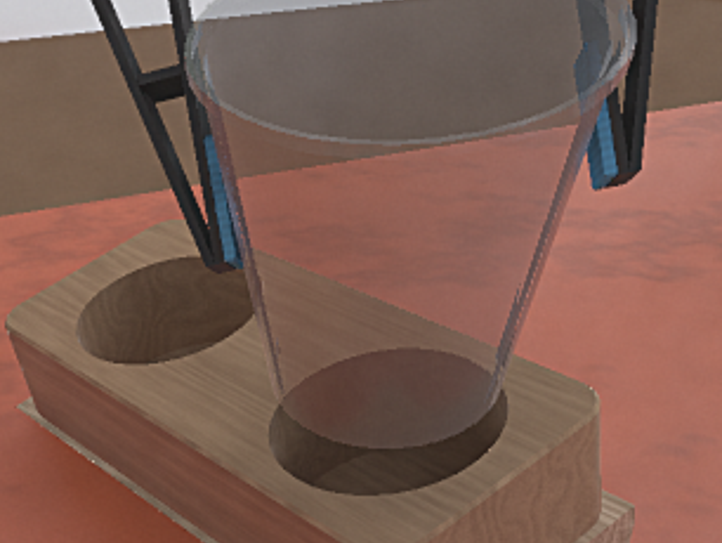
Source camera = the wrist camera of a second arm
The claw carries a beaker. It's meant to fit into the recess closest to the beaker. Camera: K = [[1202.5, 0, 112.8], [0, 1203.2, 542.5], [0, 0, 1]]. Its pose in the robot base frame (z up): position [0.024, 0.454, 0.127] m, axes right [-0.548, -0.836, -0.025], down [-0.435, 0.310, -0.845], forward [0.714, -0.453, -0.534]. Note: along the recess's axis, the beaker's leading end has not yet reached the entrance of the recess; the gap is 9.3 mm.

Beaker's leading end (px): (384, 370)
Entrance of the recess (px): (384, 417)
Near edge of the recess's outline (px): (395, 493)
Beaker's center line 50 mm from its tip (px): (399, 94)
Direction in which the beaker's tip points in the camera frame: [0.12, 0.67, 0.73]
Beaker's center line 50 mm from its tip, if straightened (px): (344, 88)
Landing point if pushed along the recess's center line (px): (390, 413)
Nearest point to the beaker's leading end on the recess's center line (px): (378, 374)

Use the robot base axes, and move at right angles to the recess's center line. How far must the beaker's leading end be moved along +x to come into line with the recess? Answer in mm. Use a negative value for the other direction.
+0.1

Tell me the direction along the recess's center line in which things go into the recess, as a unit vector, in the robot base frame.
[0.00, -0.28, -0.96]

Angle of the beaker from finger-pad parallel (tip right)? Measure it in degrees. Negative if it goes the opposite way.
-10

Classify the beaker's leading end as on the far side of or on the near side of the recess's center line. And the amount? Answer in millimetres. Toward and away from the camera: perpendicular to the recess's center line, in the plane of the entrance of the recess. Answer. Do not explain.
Far side, 0.8 mm

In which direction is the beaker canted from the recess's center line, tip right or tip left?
Left

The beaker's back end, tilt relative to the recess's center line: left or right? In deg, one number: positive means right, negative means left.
+8

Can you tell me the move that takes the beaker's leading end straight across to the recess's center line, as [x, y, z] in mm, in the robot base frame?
[0.1, 1.3, -0.4]

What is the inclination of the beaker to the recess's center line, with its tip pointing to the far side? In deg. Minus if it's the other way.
+5

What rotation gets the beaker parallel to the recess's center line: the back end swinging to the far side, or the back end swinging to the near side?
Far side

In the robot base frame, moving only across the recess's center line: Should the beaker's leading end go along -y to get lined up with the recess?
No
